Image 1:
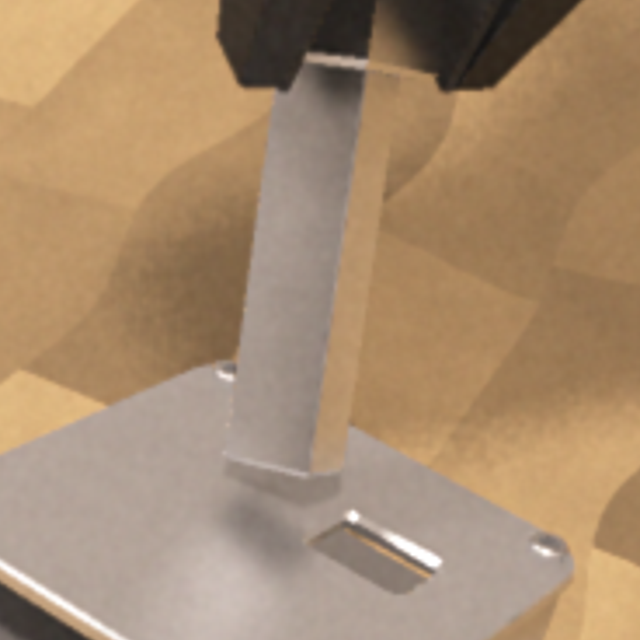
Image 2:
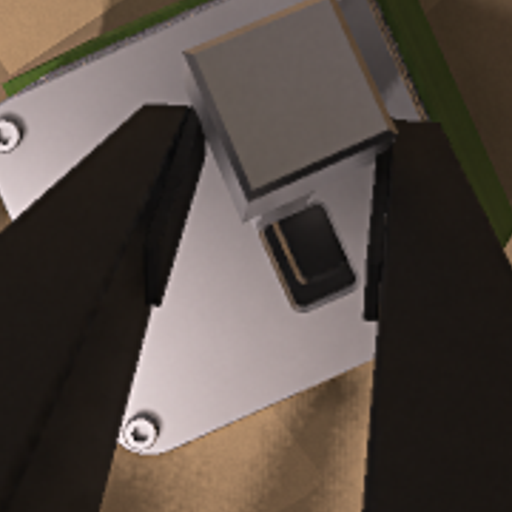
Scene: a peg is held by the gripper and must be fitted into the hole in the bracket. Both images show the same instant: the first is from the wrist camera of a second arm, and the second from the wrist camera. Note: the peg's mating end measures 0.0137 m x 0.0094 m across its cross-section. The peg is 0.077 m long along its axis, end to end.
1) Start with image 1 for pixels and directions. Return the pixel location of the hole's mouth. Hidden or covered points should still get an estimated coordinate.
(373, 552)

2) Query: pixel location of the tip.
(282, 467)

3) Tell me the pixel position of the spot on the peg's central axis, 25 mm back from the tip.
(308, 283)

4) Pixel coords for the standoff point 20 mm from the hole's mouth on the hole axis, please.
(411, 424)

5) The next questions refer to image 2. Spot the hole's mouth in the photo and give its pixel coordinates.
(309, 257)

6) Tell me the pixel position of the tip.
(263, 181)

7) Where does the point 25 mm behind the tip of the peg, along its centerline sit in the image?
(270, 158)

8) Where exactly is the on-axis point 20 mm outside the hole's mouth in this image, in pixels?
(303, 291)

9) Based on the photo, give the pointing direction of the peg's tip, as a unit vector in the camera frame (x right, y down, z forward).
[-0.13, 0.31, 0.94]

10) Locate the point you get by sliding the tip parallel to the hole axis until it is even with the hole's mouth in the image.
(266, 174)

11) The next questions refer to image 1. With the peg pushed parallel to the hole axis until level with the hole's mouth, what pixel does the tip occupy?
(274, 500)

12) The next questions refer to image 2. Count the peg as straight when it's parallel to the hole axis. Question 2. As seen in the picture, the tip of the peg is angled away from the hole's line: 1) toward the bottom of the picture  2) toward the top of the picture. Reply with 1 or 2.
1

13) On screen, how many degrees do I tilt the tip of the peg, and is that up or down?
20°, up

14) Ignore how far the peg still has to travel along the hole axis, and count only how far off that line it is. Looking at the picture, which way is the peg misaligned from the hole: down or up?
Up

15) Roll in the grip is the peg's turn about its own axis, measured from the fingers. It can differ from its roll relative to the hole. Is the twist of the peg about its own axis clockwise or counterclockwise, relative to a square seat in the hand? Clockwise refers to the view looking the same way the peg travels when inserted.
Counterclockwise

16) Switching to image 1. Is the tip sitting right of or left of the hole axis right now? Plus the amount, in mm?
15.0 mm left

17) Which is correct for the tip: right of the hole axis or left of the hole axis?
Left
